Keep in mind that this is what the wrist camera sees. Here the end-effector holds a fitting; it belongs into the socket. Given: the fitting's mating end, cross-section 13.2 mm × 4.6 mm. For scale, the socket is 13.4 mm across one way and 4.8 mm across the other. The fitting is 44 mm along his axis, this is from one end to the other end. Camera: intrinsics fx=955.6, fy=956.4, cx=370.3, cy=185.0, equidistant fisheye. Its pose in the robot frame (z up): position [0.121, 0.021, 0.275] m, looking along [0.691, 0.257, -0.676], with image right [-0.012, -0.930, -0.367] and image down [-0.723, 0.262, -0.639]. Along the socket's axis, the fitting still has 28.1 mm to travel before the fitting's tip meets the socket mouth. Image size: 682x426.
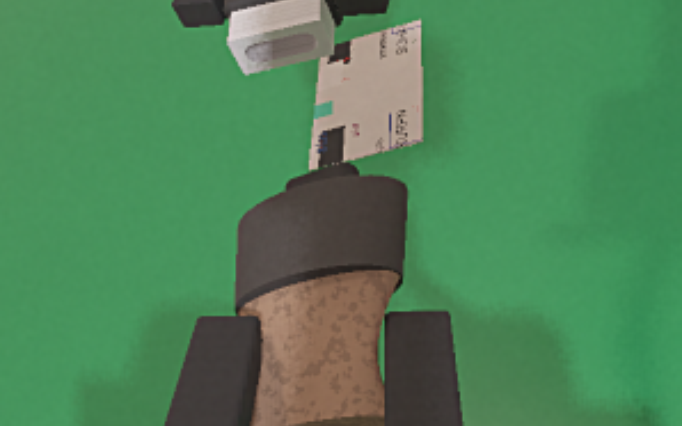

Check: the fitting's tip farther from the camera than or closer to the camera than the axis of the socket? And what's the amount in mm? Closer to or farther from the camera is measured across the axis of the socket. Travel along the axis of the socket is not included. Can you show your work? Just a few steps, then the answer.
Tip at [322, 177], socket at [281, 48]
Gap along the axis ≈ 28.1 mm
Pushed straight in, it lands at [324, 54]
Its miss has a component of 5.3 px farther from the camera
Scale that way ≈ 3.96 px/mm
Offset = 5.3 / 3.96 = 1.3 mm
Answer: Farther, 1.3 mm
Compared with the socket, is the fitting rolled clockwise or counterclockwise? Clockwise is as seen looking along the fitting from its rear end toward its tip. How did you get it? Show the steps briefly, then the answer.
Across its tip, its midline runs from [289, 188] to [355, 167]
Matched to the socket, that would run from [286, 184] to [358, 171]
So it's rolled about 12° counterclockwise
Answer: Counterclockwise
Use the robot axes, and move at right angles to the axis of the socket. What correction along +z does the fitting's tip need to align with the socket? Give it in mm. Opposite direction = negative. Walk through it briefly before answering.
Move right ≈ -7.8 mm, along [0.01, -0.90, -0.44]
Move farther from the camera ≈ -1.3 mm, along [0.11, 0.44, -0.89]
z: -7.8 × -0.44 + -1.3 × -0.89 = 4.6 mm
Answer: 4.6
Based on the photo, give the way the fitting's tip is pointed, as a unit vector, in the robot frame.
[0.99, -0.06, 0.10]
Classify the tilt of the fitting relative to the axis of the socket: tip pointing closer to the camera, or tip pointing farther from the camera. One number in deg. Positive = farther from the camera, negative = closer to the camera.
0
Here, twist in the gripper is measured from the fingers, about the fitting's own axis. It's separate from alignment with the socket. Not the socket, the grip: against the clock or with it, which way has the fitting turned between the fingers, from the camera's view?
against
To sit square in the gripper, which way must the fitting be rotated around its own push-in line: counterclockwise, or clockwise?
It must be rotated clockwise, by 26 degrees.
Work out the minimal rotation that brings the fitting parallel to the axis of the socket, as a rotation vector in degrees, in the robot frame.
[0, 0, 2]
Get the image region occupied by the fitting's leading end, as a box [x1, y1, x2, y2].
[287, 162, 357, 193]
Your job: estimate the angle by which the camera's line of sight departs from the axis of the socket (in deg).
44°
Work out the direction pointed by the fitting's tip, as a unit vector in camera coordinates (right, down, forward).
[0.01, -0.80, 0.60]
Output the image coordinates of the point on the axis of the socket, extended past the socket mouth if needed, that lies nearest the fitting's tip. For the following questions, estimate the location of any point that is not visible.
[273, 171]
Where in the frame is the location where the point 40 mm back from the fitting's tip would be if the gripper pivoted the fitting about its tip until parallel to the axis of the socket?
[319, 406]
